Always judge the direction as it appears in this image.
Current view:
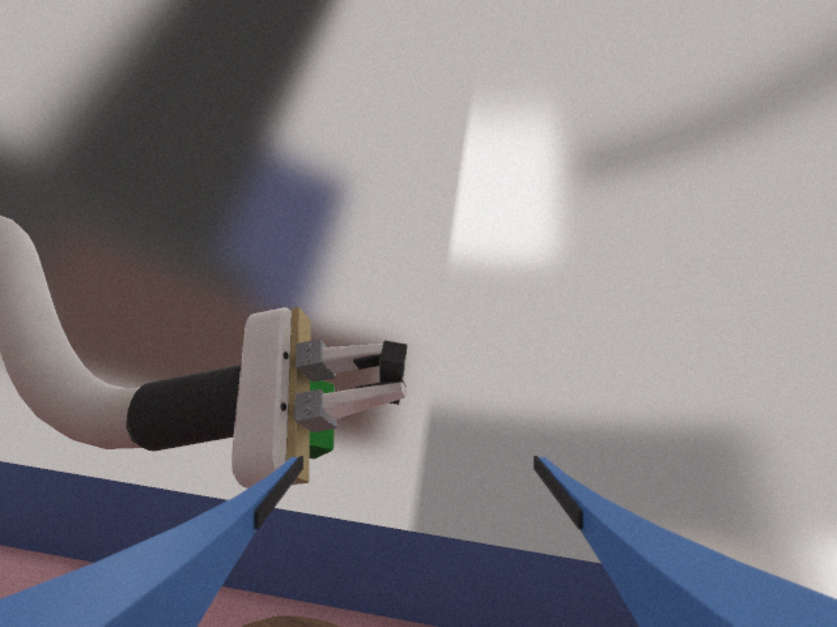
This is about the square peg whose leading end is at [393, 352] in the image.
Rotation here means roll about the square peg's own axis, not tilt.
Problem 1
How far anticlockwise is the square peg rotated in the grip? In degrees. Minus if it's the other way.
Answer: -16
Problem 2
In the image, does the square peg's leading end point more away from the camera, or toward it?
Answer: Toward
